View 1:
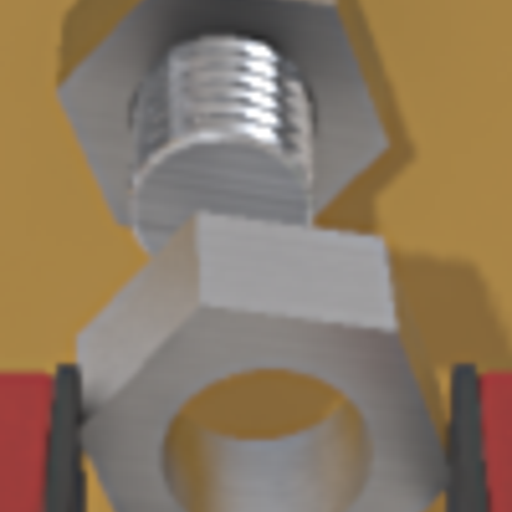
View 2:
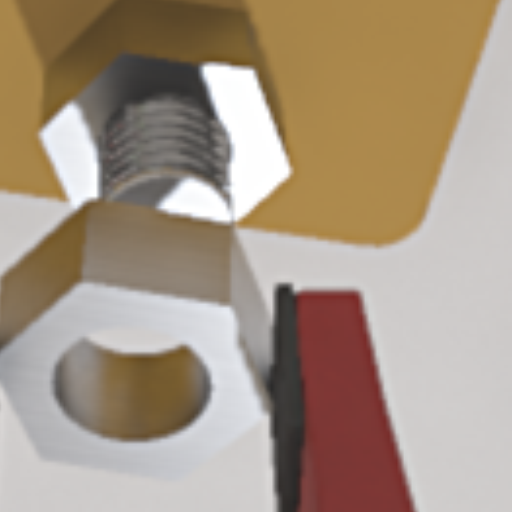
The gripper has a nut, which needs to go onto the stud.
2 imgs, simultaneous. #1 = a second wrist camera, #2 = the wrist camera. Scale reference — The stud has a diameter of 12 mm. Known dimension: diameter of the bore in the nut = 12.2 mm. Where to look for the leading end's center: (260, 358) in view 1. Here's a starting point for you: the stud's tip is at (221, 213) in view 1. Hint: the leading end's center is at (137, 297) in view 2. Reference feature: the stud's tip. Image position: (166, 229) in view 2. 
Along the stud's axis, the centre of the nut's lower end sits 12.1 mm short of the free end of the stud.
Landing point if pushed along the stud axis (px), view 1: (260, 244)
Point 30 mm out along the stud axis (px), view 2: (171, 472)
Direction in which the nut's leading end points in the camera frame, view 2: [0.04, -0.70, 0.71]
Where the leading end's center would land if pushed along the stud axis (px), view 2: (137, 207)
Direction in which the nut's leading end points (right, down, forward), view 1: [-0.04, -0.60, 0.80]
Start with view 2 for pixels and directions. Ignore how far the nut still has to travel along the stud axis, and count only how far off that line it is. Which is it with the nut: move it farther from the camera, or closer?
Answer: Move it farther from the camera, 2 mm.
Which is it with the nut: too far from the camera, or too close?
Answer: Too close to the camera, 2 mm.
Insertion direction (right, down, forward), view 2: [0.00, -0.67, 0.75]
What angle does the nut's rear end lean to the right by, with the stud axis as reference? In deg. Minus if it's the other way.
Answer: -3
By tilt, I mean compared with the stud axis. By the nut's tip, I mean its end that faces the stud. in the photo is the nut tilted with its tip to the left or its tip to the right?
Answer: right
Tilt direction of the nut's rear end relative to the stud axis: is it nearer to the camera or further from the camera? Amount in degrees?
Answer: 3 degrees further
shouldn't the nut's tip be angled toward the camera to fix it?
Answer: no
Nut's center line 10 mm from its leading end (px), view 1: (267, 455)
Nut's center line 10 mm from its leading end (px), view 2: (132, 384)
